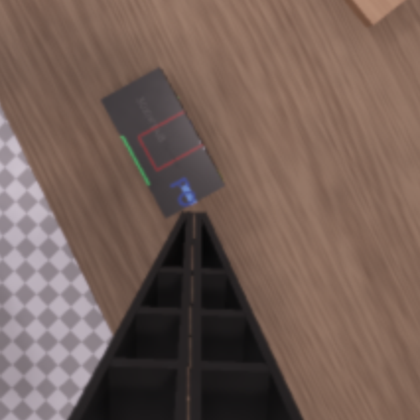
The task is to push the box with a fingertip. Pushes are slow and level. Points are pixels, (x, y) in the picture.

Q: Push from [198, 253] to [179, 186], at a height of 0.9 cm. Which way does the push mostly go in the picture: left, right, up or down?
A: up

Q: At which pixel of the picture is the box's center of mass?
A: [164, 140]

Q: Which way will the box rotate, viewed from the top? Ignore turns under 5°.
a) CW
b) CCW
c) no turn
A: c
